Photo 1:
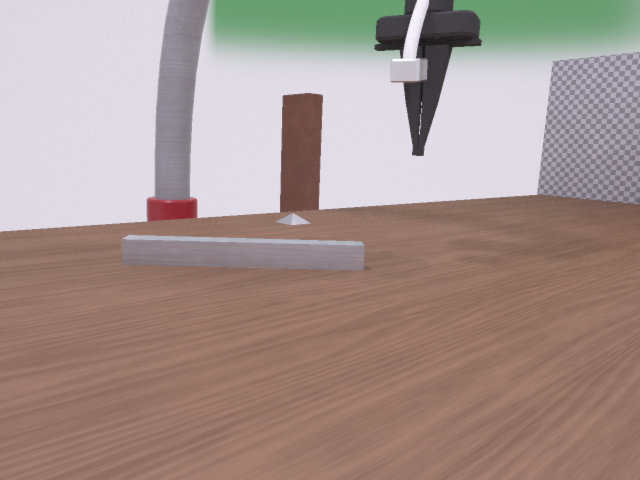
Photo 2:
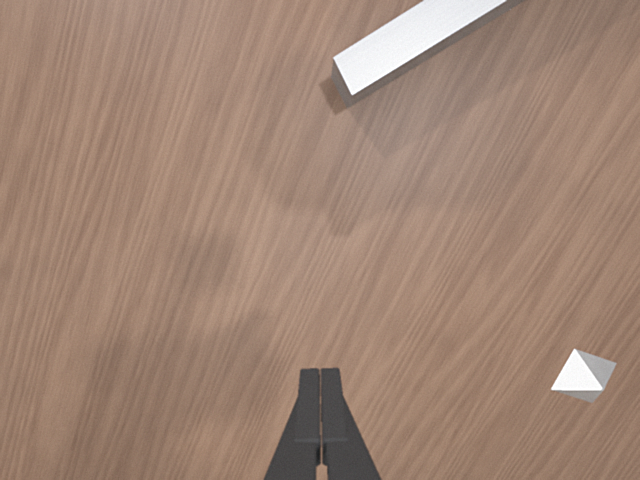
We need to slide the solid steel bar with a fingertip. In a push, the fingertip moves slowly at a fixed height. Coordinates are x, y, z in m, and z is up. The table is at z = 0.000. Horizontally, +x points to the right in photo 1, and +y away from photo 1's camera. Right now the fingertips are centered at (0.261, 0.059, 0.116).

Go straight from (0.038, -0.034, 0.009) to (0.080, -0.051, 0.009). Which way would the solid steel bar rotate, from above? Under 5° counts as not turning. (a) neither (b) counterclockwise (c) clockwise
a
